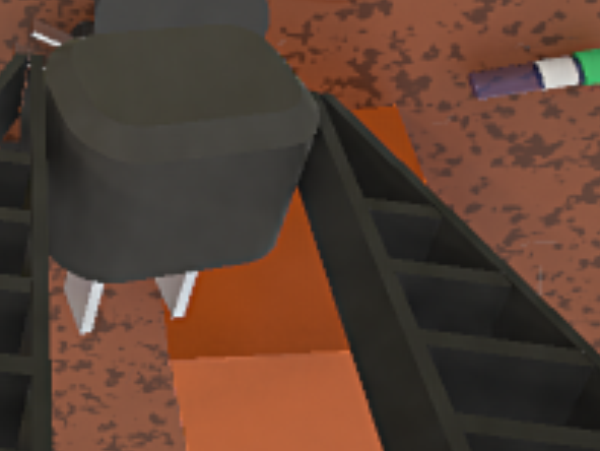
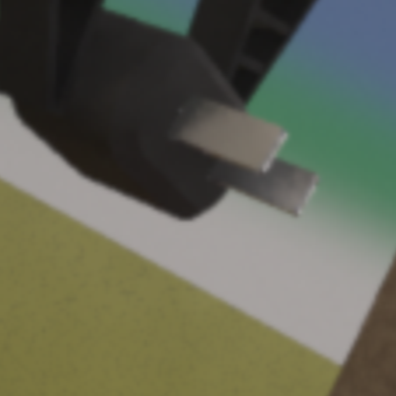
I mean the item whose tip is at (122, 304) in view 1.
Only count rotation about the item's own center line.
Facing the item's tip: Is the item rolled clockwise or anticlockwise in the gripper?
Clockwise

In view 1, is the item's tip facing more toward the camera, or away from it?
Away
